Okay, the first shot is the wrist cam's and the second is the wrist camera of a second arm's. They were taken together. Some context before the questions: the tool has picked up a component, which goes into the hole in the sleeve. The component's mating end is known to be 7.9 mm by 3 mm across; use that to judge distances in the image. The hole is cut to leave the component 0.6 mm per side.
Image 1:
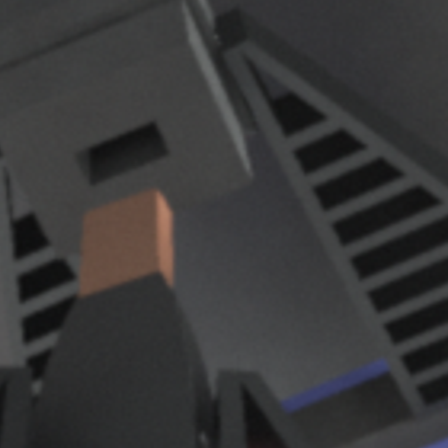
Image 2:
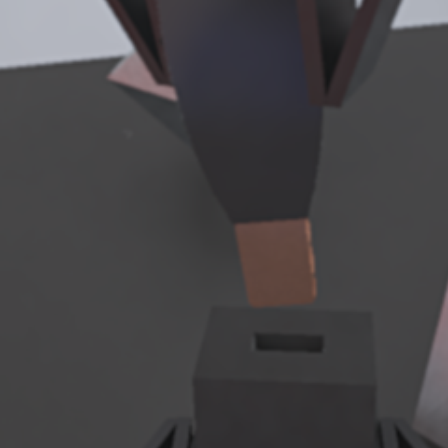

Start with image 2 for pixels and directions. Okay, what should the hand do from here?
Swing the component's tail end 7.0° to the right and 9.8° away from the viewer, pivoting on its leading end. Move the component 0.7 mm to the right and 2.2 mm away from the viewer. Then slide it straight in.
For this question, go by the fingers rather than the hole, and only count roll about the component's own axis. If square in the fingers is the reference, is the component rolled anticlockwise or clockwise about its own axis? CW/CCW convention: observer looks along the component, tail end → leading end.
anticlockwise
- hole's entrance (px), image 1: (121, 154)
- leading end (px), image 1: (127, 209)
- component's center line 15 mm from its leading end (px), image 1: (125, 317)
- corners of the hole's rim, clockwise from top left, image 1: (72, 153), (154, 120), (170, 154), (89, 187)
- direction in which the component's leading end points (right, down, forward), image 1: [0.01, -0.61, 0.80]
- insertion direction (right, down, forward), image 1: [-0.03, -0.43, 0.90]
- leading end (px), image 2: (283, 298)
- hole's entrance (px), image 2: (288, 342)
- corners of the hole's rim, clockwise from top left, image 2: (254, 332), (323, 335), (323, 352), (251, 350)
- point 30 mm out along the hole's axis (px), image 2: (290, 111)
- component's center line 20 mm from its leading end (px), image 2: (261, 152)
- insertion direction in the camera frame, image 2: [-0.01, 0.88, 0.47]
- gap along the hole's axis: 7.7 mm
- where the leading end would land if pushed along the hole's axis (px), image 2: (282, 352)
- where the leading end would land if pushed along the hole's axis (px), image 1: (125, 174)
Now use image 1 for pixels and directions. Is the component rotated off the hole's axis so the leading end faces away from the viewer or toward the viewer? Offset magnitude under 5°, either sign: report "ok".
toward
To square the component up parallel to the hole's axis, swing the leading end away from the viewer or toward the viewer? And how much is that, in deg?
11.7° away
